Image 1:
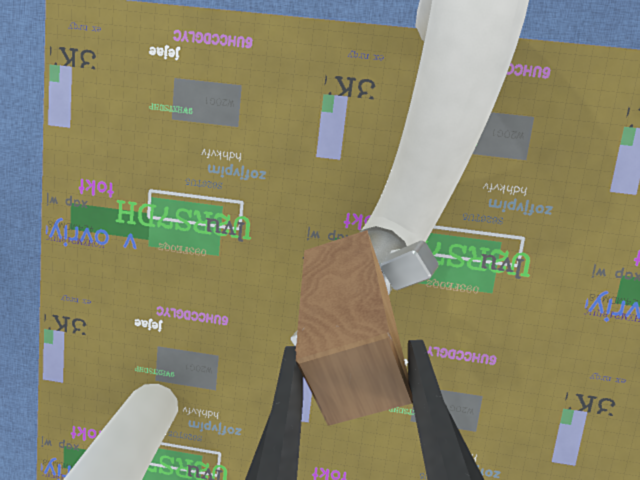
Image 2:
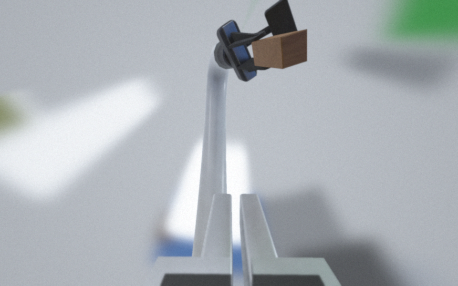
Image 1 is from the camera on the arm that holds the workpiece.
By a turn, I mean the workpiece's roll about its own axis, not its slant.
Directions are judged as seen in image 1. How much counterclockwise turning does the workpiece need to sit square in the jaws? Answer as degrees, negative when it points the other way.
-16
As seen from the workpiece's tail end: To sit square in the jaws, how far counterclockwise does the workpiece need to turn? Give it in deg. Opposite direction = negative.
-16
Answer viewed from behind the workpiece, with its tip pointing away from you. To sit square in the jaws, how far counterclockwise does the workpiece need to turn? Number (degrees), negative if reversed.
-16
